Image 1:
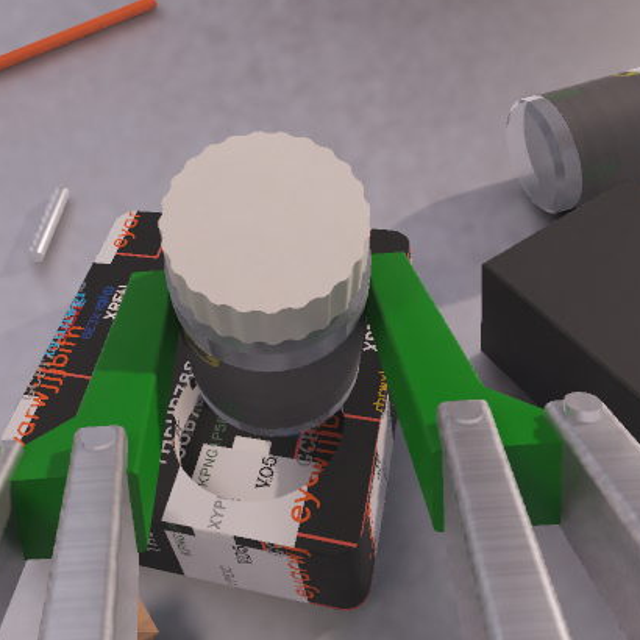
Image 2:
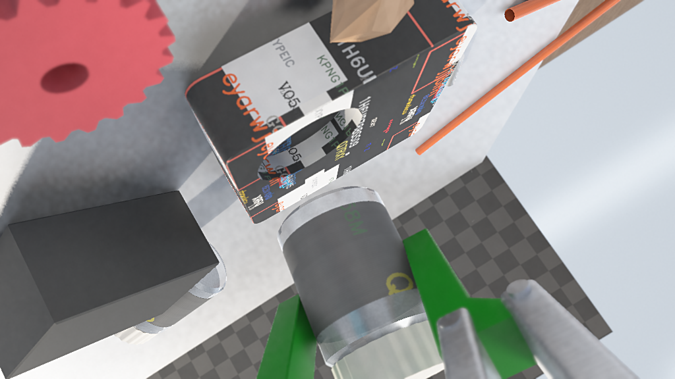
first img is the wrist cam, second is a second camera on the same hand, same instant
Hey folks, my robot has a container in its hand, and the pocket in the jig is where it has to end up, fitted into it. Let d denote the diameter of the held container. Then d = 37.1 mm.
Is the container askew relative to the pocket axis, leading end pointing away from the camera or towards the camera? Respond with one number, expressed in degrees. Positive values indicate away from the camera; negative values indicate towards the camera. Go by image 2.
+14
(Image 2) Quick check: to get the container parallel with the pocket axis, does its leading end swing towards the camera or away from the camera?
towards
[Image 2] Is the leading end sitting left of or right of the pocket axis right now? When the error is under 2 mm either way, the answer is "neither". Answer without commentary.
left
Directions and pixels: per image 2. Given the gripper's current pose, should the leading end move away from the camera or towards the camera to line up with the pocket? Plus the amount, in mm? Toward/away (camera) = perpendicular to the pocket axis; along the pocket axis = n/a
0.7 mm towards
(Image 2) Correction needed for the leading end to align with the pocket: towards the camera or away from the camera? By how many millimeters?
0.7 mm towards
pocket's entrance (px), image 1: x=256, y=417
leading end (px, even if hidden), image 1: x=275, y=355
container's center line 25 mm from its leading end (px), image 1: x=271, y=305
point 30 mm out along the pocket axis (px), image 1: x=235, y=339
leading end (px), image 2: x=327, y=214
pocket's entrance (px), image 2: x=311, y=145
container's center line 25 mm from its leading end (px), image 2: x=356, y=280
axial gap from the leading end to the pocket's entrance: 23.3 mm
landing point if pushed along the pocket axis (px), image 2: x=292, y=158
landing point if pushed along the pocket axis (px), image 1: x=288, y=415
